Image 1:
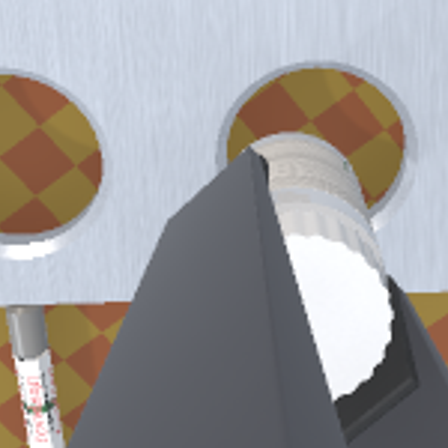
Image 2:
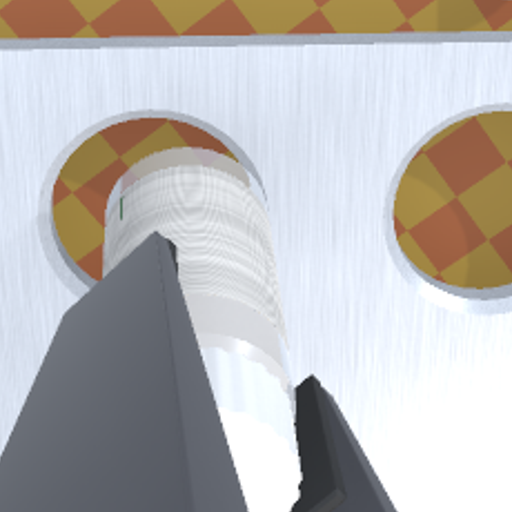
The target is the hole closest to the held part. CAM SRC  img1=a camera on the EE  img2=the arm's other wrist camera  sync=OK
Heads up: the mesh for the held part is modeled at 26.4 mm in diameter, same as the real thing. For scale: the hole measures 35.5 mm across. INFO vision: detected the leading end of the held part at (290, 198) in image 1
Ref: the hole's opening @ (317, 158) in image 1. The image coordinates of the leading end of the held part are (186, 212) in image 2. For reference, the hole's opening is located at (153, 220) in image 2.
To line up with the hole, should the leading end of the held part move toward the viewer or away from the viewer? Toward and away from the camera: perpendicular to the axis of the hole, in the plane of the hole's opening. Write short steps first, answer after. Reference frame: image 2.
Image 2: leading end at (186, 212), hole at (153, 220)
Image 1: leading end at (290, 198), hole at (317, 158)
Let g be the gap along the axis, d the offset away from image 2's camera, and s the offset to the right in image 2
s ≈ 5.6 mm
In image 2 it looks -1.4 mm out along the axis: 0.38 g + 0.92 d - 0.03 s = -1.4
In image 1 it looks 6.8 mm out along the axis: 0.37 g - 0.92 d - 0.12 s = 6.8
Solving: g = 8.3 mm, d = -4.8 mm
Answer: away

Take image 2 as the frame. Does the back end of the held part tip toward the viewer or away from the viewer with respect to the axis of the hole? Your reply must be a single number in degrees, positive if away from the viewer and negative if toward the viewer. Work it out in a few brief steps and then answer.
Leading end at (186, 212)
30 mm back along its center line: (192, 318)
If it were straight, that would be at (190, 291)
The difference has a component of 28.9 px away from the viewer
At about 6.23 px/mm, that's 28.9 / 6.23 = 4.6 mm
Its back end leans asin(4.6 / 30) = 9° that way, so its leading end points toward the viewer
Answer: 9

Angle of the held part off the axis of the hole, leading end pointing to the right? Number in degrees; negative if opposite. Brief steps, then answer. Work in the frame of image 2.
Leading end at (186, 212)
30 mm back along its center line: (192, 318)
If it were straight, that would be at (190, 291)
The difference has a component of 1.5 px to the right
At about 6.93 px/mm, that's 1.5 / 6.93 = 0.2 mm
Its back end leans asin(0.2 / 30) = 0° that way
Answer: 0
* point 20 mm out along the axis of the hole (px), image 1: (323, 200)
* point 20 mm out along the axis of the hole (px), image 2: (152, 269)
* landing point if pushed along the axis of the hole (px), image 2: (185, 194)
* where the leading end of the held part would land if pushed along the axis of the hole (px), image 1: (289, 181)
